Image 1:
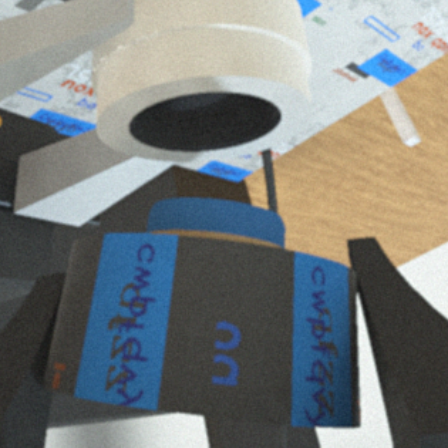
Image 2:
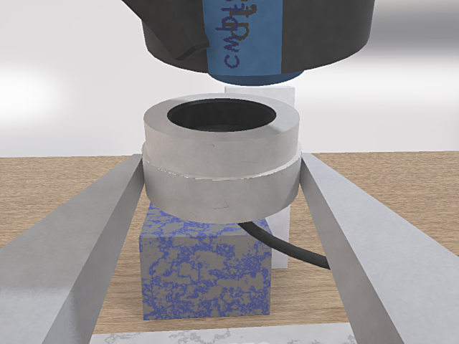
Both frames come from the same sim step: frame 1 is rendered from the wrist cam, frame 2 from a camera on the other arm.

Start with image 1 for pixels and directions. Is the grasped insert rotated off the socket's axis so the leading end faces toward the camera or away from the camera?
Toward
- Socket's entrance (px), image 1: [205, 124]
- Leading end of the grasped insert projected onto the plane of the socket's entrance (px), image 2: [254, 118]

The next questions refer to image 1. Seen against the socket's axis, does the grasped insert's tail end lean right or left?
Left
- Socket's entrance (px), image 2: [221, 113]
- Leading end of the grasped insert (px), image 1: [217, 213]
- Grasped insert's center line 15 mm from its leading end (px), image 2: [254, 9]
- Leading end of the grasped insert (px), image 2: [255, 65]

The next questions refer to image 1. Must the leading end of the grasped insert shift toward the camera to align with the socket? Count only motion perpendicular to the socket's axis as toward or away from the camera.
Yes

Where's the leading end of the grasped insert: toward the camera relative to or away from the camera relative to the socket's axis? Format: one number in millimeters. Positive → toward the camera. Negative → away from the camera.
-11
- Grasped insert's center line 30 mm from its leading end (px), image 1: [202, 387]

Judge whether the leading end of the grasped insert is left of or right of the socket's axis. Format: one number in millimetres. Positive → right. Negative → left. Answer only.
1

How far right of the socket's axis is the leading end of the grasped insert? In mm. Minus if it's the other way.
1

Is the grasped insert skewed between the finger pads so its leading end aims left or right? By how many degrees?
Right, 11°
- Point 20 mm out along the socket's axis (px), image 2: [221, 45]
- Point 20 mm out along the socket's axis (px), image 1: [213, 223]
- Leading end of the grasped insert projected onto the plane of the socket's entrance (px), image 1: [212, 142]
